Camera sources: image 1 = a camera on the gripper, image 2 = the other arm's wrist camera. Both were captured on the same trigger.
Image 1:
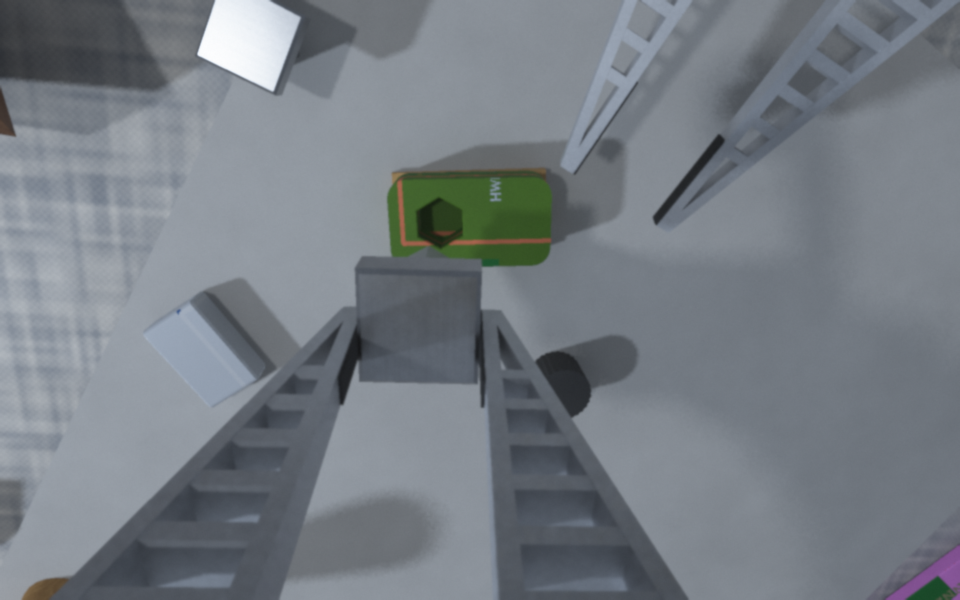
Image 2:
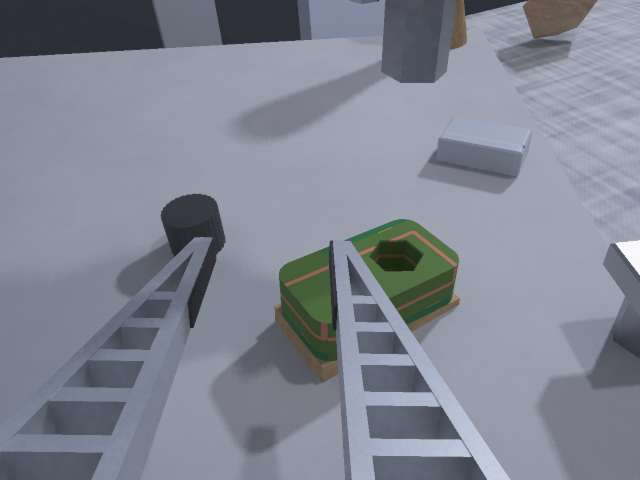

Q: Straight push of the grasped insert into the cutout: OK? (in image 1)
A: Not yet. Twist the grasped insert 3° anticlockwise, as seen from its tail end. Then slide it straight in.

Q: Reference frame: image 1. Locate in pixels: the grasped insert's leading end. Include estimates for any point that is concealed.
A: (428, 279)

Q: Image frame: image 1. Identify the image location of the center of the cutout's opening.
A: (440, 223)

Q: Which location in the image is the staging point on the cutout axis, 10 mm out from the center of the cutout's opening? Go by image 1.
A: (438, 229)

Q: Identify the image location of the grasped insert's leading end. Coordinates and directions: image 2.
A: (413, 71)

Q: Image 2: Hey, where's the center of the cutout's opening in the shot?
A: (396, 255)

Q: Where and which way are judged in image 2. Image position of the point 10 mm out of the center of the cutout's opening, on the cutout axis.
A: (398, 232)

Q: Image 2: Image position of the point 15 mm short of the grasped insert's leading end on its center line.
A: (419, 16)

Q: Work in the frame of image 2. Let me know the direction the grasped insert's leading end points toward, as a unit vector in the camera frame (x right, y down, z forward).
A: [0.01, 0.79, 0.61]

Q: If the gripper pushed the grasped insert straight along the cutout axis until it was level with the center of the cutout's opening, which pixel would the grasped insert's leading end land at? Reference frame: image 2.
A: (396, 254)

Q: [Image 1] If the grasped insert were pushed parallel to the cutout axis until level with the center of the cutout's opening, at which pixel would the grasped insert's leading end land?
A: (439, 224)
